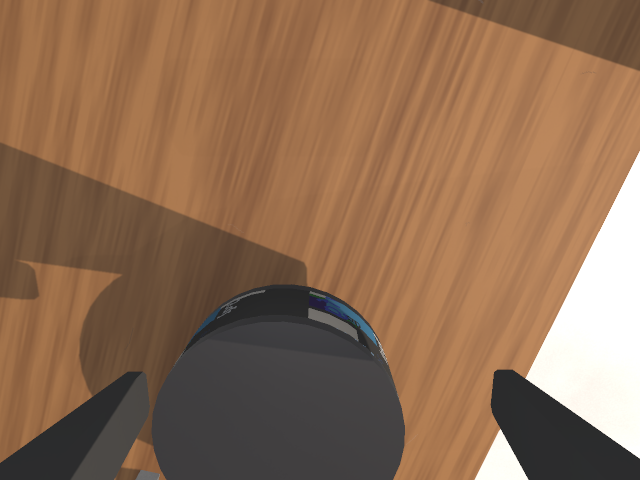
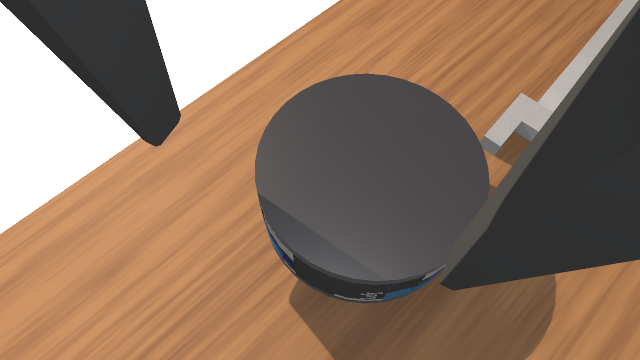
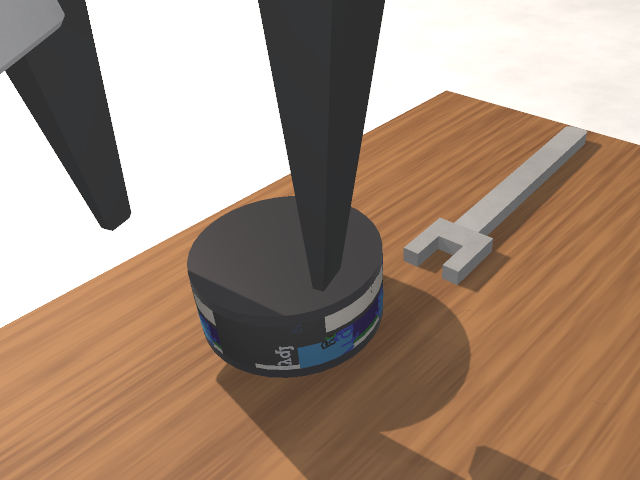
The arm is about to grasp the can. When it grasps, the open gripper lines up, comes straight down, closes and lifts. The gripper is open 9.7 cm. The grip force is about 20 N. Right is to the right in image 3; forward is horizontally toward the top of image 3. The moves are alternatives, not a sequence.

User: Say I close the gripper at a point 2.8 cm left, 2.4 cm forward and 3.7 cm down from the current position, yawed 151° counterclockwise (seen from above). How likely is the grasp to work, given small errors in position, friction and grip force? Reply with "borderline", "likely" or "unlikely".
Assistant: unlikely

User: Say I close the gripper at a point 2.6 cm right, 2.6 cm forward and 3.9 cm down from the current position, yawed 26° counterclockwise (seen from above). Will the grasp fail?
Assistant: No

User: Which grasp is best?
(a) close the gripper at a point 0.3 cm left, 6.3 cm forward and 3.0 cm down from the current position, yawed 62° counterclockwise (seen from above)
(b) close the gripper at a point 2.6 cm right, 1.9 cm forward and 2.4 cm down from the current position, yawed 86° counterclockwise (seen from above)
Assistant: (b)

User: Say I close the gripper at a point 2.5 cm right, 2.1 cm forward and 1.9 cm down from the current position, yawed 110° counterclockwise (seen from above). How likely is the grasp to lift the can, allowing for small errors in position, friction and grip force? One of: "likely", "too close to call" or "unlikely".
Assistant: likely

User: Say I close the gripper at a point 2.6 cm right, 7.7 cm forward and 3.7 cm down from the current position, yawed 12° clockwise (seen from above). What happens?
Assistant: A finger hits the can on the way in.

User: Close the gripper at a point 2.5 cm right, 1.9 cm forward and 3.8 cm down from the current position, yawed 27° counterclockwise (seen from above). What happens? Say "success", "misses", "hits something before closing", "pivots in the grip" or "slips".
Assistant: success

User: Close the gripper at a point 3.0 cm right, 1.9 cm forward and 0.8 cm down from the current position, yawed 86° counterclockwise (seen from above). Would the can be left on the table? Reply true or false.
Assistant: true

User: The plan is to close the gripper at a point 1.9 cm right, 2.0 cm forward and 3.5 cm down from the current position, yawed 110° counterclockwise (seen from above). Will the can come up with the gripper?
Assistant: Yes.

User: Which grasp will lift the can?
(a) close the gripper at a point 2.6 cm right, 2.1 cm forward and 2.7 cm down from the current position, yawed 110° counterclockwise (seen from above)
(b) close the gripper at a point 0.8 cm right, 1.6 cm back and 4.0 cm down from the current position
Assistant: (a)
